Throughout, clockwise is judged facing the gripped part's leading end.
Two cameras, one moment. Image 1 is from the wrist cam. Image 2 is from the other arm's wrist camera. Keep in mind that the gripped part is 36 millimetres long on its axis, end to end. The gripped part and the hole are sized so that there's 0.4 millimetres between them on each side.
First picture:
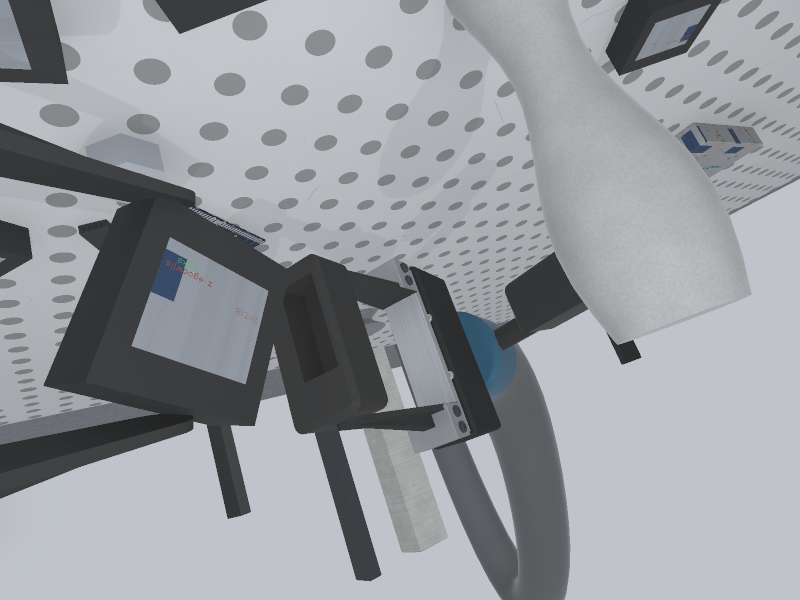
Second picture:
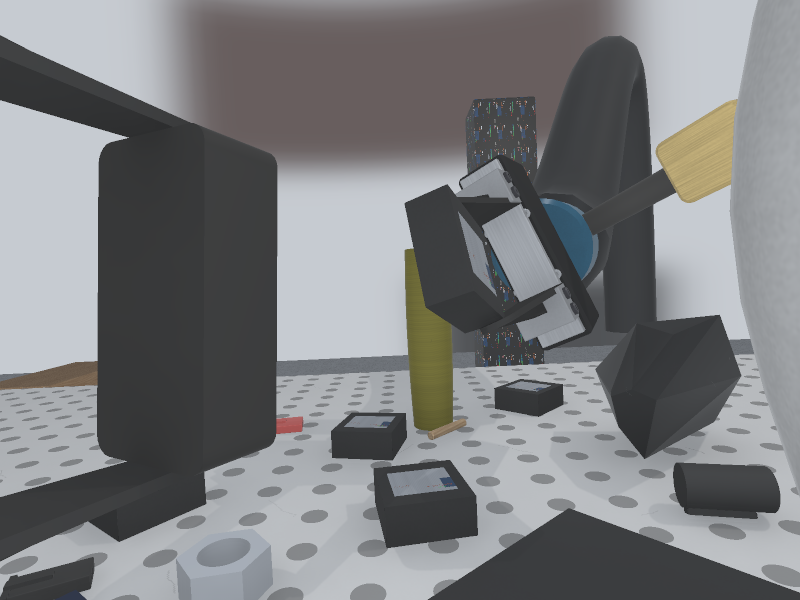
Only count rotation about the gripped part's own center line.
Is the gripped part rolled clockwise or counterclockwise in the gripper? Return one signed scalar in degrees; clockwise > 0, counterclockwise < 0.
8
